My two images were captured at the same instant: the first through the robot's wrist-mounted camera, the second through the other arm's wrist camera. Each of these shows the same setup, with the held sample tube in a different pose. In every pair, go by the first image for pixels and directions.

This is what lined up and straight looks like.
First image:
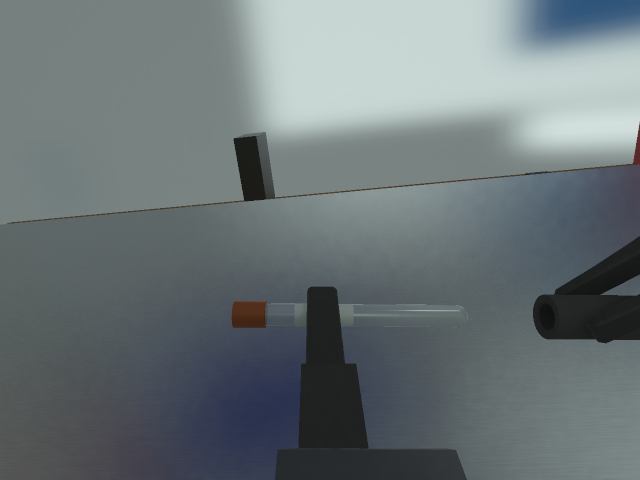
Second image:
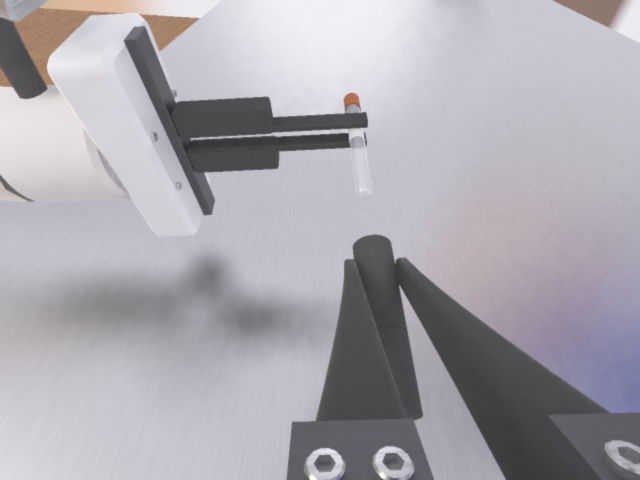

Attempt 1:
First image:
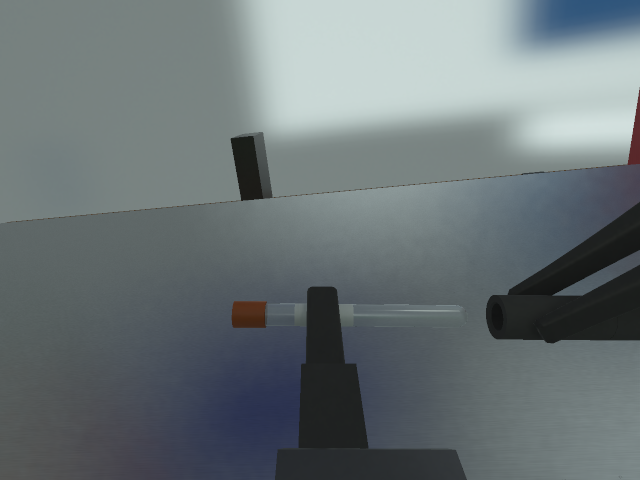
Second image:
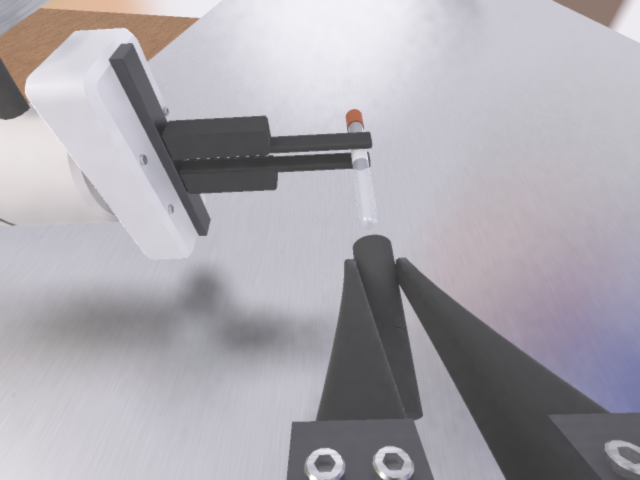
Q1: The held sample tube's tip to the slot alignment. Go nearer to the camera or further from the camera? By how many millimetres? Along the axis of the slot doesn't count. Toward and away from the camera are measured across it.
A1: 0 mm

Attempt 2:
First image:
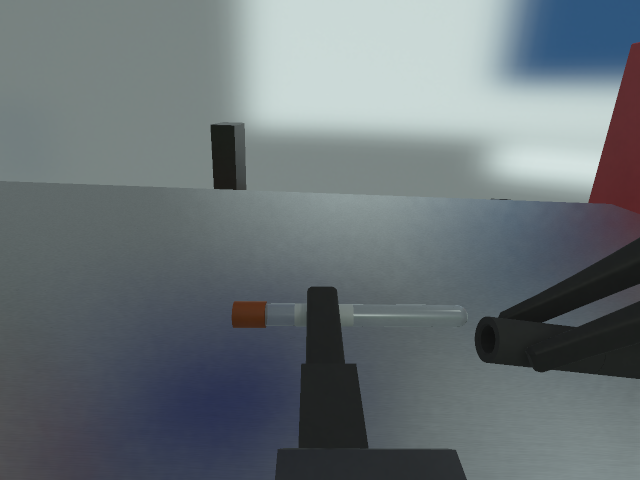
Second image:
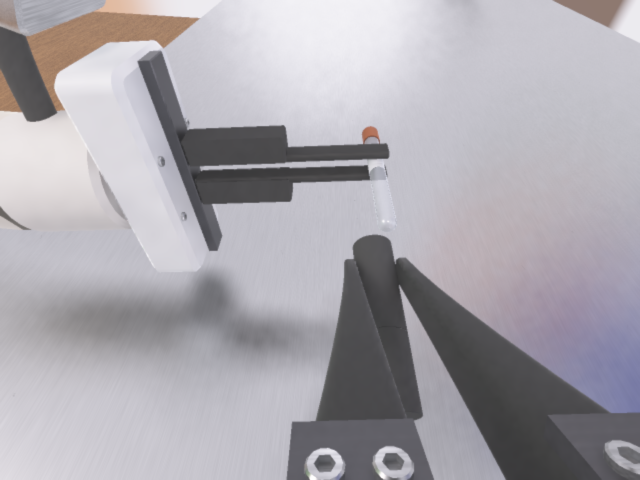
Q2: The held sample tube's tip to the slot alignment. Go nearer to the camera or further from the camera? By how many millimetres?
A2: Nearer, 4 mm
